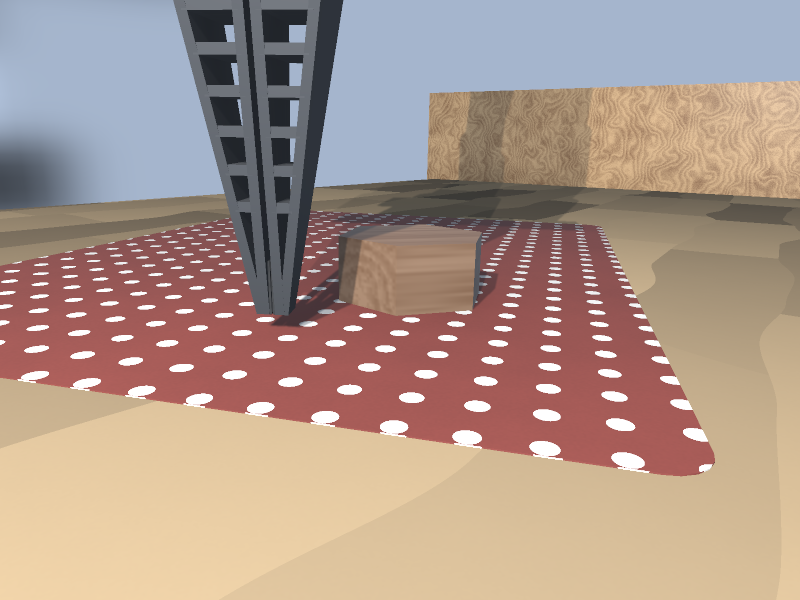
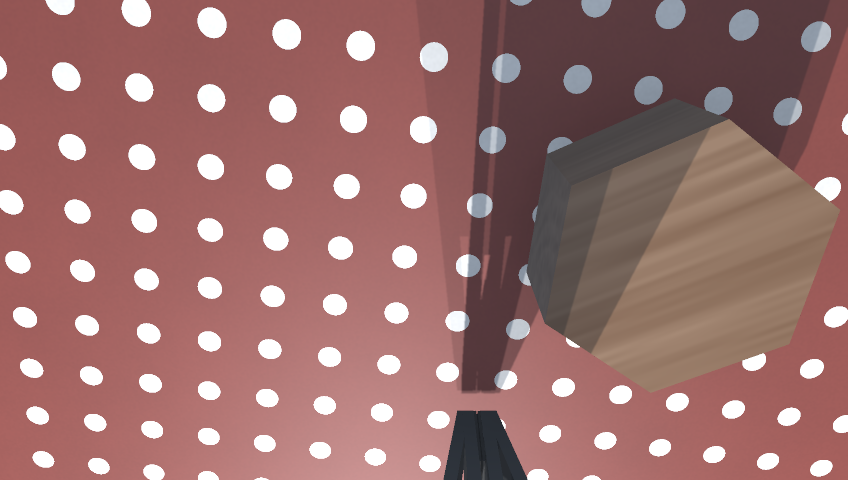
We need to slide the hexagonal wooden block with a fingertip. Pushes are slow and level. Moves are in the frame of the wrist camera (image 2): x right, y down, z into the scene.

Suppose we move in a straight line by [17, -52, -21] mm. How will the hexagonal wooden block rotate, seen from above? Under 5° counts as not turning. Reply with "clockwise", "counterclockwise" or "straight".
clockwise

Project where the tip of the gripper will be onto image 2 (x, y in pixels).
[572, 188]

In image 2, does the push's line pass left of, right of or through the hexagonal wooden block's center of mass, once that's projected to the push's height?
Left of it

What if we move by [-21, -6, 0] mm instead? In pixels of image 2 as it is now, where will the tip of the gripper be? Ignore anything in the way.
[384, 395]

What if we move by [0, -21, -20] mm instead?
[485, 348]
